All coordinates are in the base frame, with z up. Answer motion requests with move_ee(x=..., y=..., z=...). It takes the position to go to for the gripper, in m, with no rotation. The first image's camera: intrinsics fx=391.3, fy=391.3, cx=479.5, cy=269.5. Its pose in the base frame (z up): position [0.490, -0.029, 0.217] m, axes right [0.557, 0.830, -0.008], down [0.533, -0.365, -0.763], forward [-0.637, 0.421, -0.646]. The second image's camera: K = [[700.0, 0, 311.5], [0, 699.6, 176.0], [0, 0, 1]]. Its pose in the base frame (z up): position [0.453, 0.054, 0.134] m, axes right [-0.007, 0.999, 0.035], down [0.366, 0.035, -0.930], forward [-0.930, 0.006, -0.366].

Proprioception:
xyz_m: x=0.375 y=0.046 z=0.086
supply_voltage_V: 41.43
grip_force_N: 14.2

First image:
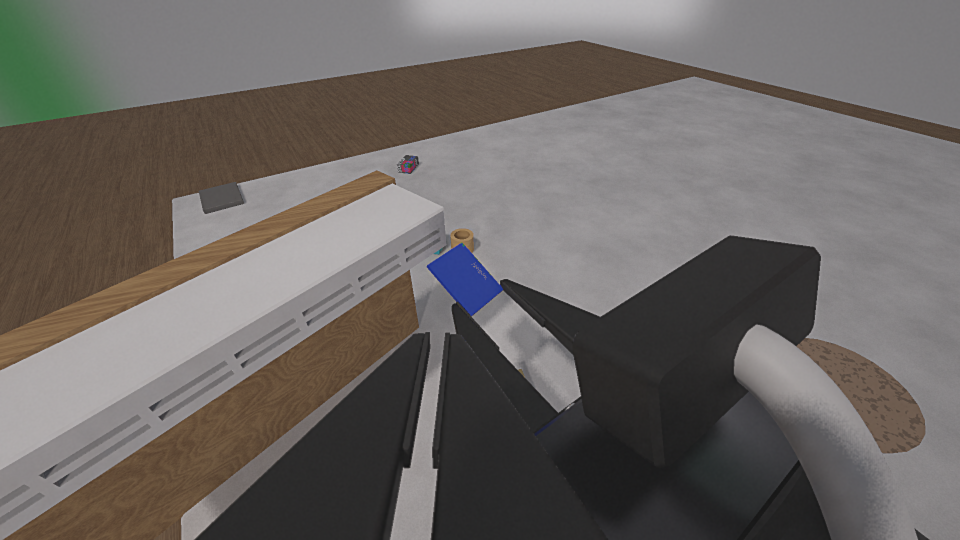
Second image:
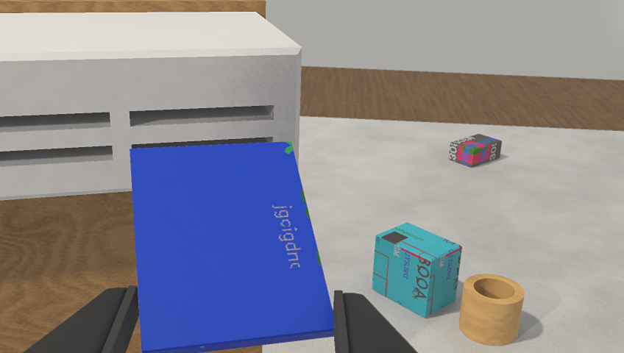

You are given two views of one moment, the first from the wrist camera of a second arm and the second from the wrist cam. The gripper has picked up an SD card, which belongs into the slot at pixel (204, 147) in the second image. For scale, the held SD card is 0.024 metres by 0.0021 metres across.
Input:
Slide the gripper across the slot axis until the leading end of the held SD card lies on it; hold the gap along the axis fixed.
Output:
move_ee(x=0.375, y=0.047, z=0.080)
